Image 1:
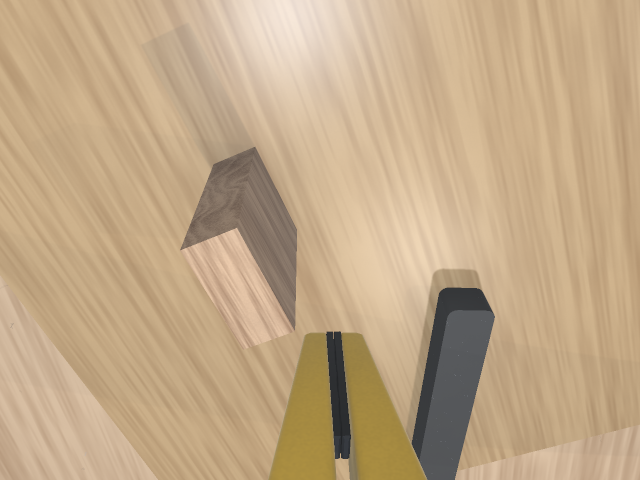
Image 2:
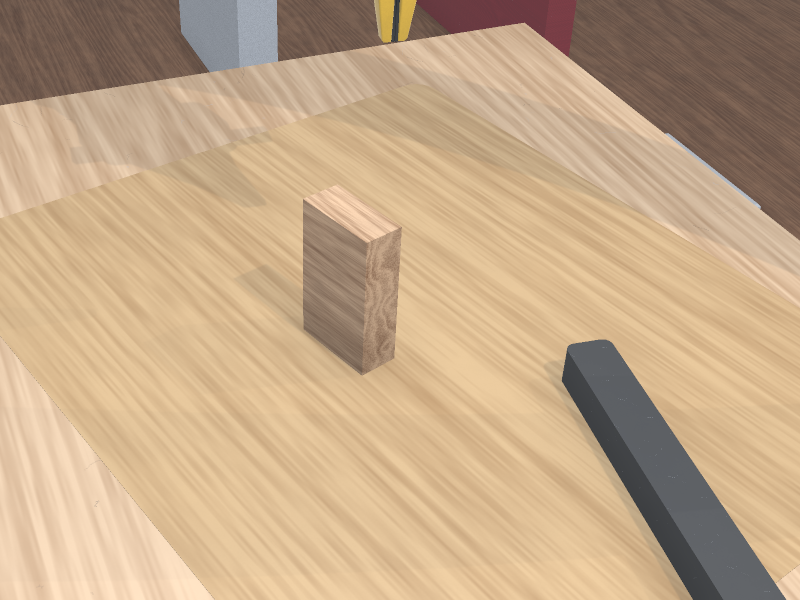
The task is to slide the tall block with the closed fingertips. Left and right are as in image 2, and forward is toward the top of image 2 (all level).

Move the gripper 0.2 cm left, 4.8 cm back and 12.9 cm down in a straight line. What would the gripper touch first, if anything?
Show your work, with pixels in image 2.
Path of the gripper's tip: [392, 39] to [379, 285]
Height above the table: 17.2 cm to 4.3 cm
After 10.0 cm, a finger hits the tall block at [370, 206].
Answer: The tall block
